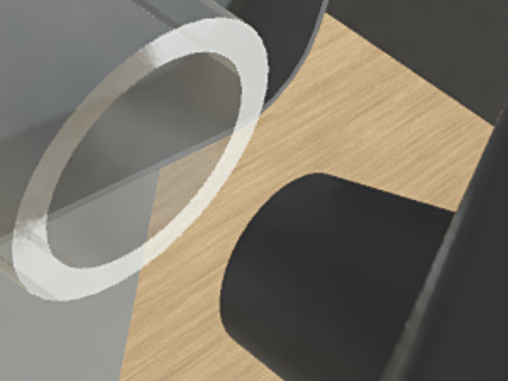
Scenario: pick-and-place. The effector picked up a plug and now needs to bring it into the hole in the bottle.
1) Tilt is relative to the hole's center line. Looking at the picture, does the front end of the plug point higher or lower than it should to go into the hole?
lower
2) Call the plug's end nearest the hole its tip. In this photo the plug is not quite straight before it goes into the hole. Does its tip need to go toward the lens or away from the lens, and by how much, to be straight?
Toward the lens, 10°
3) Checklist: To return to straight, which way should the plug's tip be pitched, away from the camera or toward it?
The tip should be pitched 10° toward the camera.
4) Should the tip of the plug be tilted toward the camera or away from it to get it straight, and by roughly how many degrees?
Toward the camera, 10°
